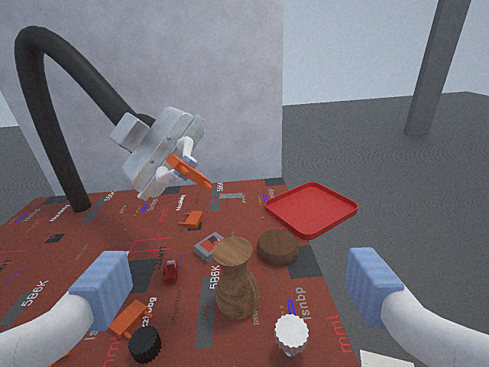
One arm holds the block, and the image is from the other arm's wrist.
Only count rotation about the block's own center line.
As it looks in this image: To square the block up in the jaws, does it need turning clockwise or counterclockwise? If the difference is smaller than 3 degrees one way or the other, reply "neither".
neither
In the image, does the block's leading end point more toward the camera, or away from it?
Toward
